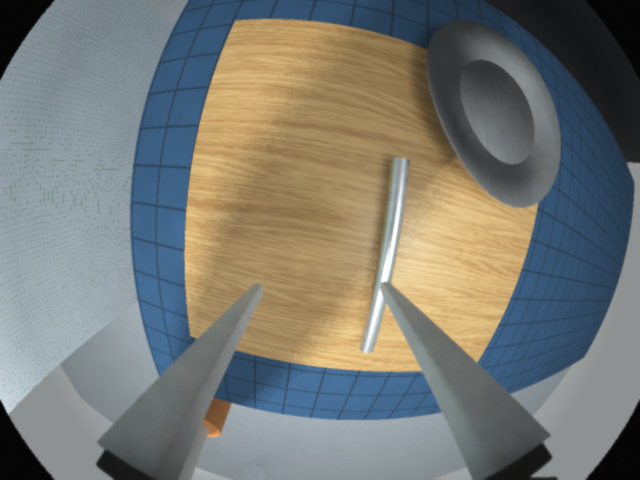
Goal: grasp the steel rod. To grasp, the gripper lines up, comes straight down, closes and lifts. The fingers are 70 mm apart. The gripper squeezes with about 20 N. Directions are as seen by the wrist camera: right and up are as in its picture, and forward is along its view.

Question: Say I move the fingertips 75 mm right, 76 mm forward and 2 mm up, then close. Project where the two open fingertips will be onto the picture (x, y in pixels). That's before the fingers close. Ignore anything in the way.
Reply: (364, 269) and (431, 265)

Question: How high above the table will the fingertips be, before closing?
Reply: 8 mm

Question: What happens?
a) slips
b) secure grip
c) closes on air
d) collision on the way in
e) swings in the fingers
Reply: b

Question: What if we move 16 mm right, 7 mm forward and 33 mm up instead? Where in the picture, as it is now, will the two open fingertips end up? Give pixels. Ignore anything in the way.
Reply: (290, 232) and (402, 231)

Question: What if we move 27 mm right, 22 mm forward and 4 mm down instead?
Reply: (309, 288) and (407, 284)

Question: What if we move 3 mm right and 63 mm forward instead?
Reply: (284, 273) and (365, 271)

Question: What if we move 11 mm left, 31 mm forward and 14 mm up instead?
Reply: (258, 260) and (355, 259)
